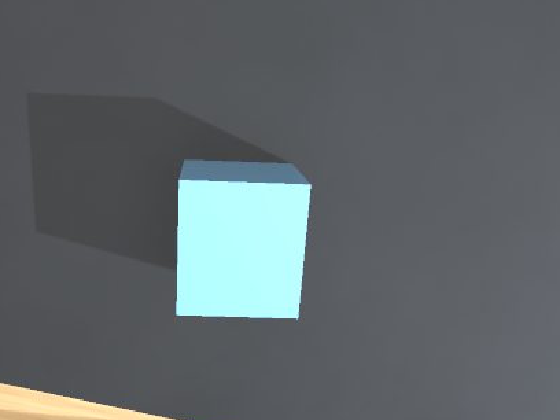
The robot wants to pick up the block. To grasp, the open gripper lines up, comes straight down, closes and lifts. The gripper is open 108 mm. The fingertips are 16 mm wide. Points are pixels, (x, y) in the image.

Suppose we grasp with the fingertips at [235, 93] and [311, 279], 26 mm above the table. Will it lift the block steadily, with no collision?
No.
